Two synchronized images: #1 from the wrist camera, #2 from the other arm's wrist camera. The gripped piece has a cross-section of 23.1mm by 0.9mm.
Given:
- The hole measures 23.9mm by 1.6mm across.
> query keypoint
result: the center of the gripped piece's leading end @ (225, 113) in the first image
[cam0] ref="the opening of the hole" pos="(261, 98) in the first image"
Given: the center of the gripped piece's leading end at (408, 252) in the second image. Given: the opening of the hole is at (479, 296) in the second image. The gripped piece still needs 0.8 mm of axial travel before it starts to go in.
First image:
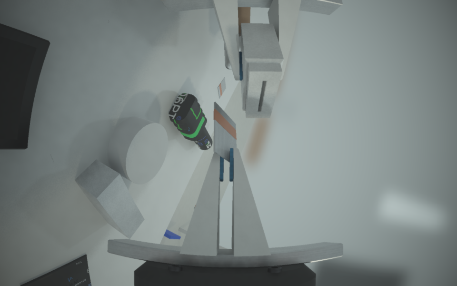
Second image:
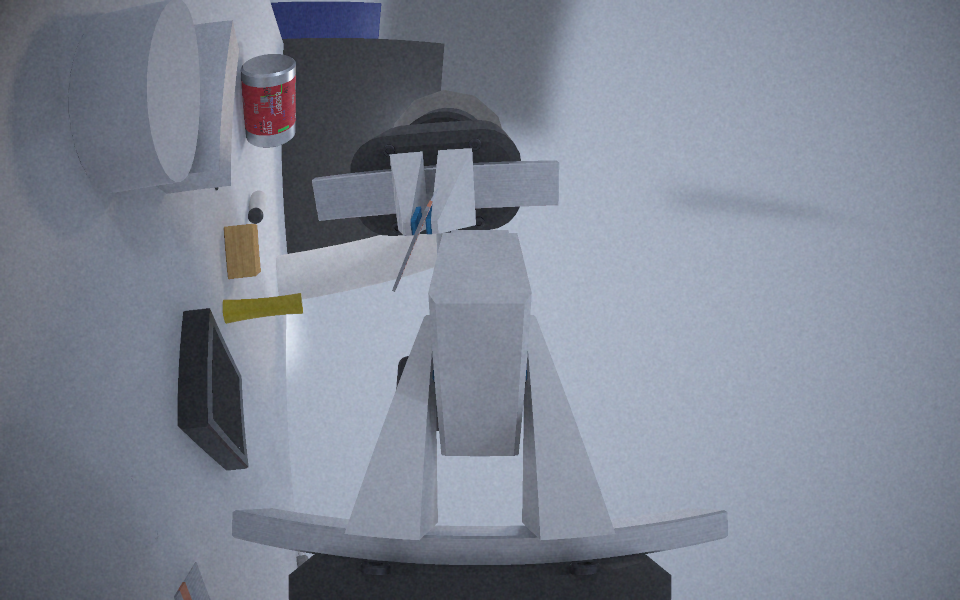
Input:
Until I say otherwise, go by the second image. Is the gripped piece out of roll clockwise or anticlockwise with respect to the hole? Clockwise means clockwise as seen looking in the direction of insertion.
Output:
anticlockwise
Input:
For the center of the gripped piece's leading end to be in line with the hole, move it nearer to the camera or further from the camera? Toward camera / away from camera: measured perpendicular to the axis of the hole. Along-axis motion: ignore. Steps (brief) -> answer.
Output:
The second image: leading end at (408, 252), hole at (479, 296)
The first image: leading end at (225, 113), hole at (261, 98)
Let g be the gap along the axis, d the offset away from the second image's camera, and s the offset to the right in the second image
s ≈ -19.4 mm
In the second image it looks 10.8 mm out along the axis: 0.47 g - 0.87 d - 0.17 s = 10.8
In the first image it looks 5.7 mm out along the axis: 0.8 g - 0.6 d - 0.01 s = 5.7
Solving: g = 0.7 mm, d = -8.2 mm
Answer: further
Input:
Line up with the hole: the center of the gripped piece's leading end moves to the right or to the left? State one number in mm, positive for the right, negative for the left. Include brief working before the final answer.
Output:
Leading end at (408, 252), hole at (479, 296)
Gap along the axis ≈ 0.8 mm
Pushed straight in, it lands at (408, 254)
Its miss has a component of 78.4 px to the left
Scale that way ≈ 4.05 px/mm
Offset = 78.4 / 4.05 = 19.4 mm
Answer: 19.4
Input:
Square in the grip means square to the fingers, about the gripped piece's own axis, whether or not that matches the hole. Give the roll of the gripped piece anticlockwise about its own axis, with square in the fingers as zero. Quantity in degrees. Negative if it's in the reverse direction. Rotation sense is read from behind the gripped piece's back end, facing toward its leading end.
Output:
27
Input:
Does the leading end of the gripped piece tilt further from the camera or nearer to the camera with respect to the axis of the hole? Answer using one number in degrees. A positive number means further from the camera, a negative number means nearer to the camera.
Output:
-1
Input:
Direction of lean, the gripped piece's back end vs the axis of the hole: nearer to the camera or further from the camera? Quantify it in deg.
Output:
1° further
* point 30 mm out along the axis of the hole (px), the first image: (268, 158)
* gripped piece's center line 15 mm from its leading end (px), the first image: (226, 139)
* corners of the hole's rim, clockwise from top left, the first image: (262, 81), (266, 81), (260, 112), (257, 112)
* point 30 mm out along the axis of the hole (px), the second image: (479, 252)
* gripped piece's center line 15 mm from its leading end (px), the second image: (417, 233)
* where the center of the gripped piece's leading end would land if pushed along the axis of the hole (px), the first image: (225, 112)
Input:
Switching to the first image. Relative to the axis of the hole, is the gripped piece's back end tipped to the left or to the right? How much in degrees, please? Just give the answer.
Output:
1° right
